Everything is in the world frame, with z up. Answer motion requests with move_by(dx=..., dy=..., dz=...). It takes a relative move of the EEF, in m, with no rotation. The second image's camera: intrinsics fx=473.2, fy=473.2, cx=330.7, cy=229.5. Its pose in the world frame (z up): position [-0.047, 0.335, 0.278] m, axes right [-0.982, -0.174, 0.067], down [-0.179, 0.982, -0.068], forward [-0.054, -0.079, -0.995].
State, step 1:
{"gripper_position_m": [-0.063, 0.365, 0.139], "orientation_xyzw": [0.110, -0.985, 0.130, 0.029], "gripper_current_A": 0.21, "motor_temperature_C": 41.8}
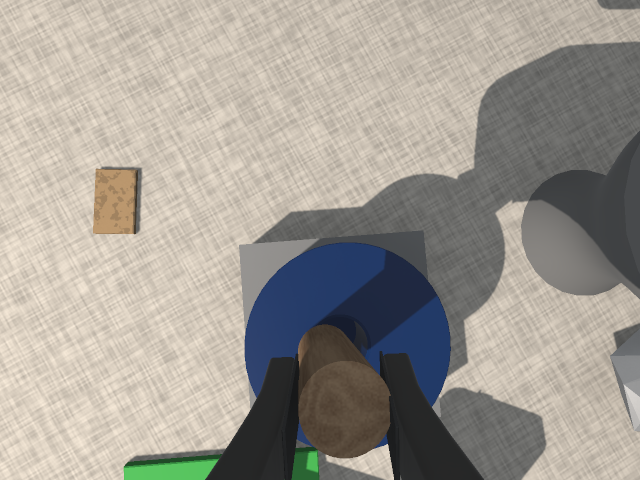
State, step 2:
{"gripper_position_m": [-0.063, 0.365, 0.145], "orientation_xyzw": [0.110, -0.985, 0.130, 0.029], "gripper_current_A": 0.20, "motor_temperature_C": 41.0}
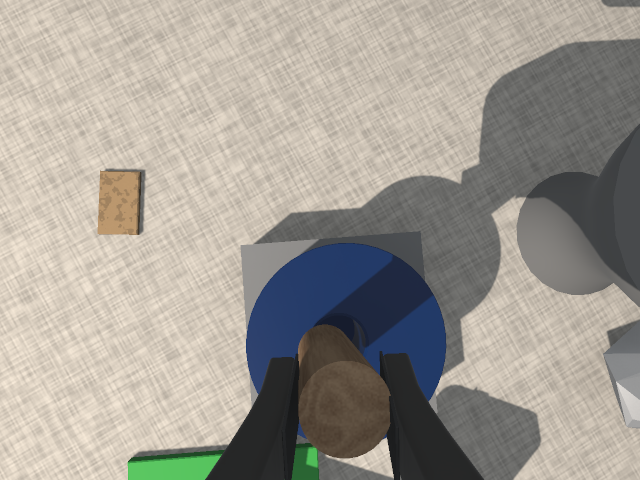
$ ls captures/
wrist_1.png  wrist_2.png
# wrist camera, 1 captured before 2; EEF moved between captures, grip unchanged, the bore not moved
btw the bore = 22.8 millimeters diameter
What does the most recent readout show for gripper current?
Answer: 0.20 A
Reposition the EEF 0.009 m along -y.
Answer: move_by(dx=0.000, dy=-0.009, dz=0.000)
